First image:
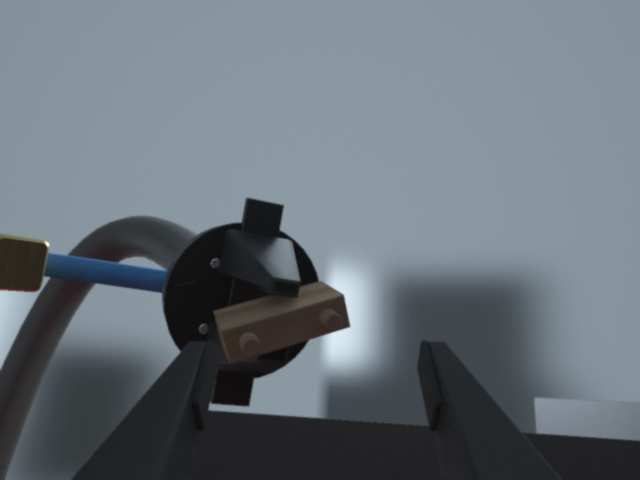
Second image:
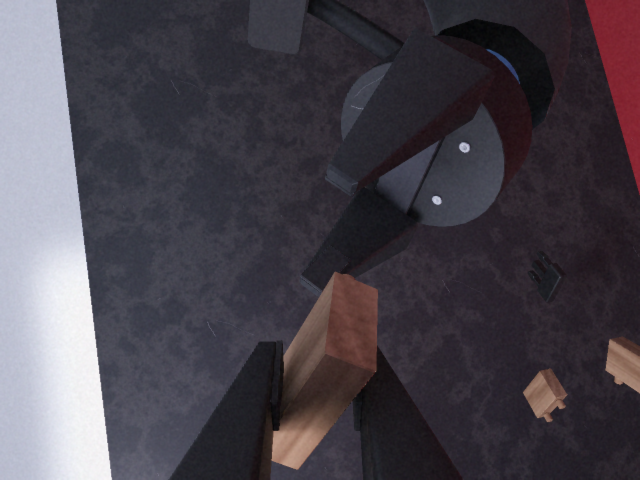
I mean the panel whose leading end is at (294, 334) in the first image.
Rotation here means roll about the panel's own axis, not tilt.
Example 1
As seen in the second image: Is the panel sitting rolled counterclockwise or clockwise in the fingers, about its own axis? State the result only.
clockwise
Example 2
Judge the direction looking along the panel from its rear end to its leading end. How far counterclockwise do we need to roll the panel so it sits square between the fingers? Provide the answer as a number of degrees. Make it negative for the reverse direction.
24
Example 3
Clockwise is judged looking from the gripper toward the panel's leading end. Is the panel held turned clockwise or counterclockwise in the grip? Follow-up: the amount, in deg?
24° clockwise
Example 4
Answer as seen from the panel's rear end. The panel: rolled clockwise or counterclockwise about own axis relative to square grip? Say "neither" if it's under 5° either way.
clockwise
